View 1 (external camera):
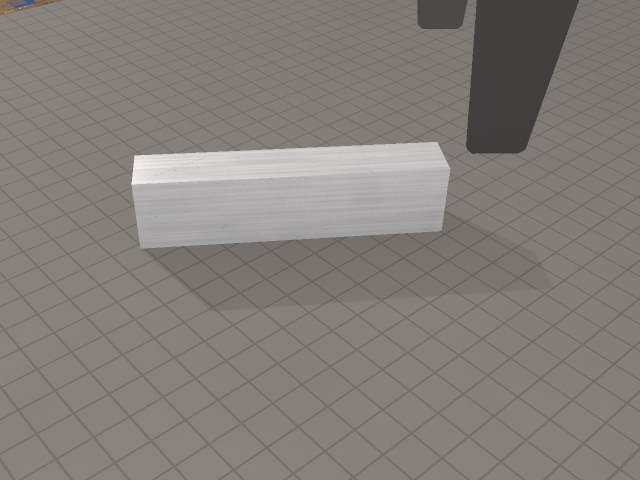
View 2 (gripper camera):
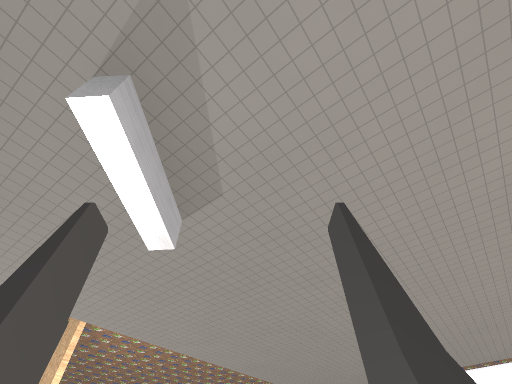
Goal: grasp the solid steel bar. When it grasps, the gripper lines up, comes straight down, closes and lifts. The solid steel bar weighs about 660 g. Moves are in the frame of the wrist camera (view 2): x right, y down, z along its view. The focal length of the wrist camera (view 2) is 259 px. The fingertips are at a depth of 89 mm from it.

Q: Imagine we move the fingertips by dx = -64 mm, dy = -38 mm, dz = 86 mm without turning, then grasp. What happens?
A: It's held firmly, and lifts cleanly.

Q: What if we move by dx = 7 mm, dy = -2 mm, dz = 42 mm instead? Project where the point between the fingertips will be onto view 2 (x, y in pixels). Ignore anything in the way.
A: (244, 203)

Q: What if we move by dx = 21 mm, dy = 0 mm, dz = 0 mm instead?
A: (280, 215)

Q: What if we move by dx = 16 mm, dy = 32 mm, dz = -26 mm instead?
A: (268, 354)

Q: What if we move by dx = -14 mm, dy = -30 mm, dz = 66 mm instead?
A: (210, 155)

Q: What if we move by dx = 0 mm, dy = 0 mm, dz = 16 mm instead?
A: (224, 211)

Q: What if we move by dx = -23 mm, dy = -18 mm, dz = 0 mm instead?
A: (150, 162)

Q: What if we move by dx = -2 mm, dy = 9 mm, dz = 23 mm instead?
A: (221, 231)

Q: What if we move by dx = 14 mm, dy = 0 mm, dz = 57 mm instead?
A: (257, 206)
